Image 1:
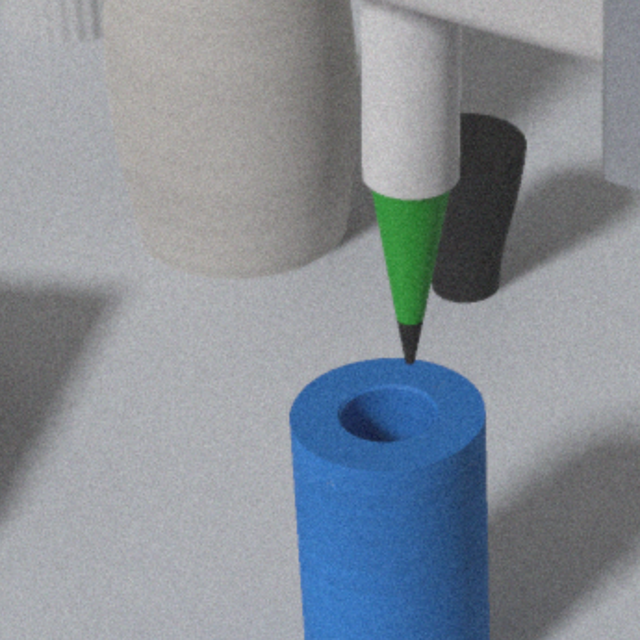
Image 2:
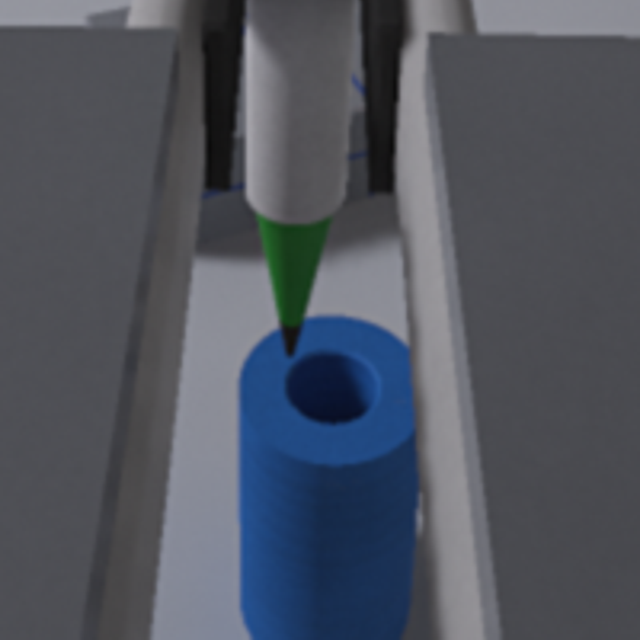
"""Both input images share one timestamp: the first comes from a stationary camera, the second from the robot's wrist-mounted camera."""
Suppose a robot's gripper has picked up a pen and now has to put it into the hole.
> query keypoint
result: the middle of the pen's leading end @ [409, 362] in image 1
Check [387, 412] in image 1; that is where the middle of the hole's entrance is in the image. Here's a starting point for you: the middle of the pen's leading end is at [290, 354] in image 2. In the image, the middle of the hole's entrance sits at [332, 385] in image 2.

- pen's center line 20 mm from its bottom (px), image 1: [410, 212]
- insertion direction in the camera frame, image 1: [-0.02, 0.84, 0.54]
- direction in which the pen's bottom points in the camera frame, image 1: [-0.06, 0.84, 0.54]
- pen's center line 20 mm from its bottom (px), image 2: [294, 223]
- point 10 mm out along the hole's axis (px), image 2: [335, 325]
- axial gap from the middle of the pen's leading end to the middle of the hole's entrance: 12.8 mm
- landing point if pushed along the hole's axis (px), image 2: [289, 432]
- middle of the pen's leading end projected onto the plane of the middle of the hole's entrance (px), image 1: [413, 453]

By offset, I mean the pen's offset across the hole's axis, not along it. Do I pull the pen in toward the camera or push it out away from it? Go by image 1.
Push it out away from the camera, 8.4 mm.

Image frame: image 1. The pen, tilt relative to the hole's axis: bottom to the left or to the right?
left

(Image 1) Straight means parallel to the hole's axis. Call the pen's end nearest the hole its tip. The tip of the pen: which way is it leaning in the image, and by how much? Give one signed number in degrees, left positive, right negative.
1.9°

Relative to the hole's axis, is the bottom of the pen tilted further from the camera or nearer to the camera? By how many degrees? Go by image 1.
0.5° further

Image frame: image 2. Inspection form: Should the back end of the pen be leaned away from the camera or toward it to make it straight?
The back end should be leaned 1.8° away from the camera.

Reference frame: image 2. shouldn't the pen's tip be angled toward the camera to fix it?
yes
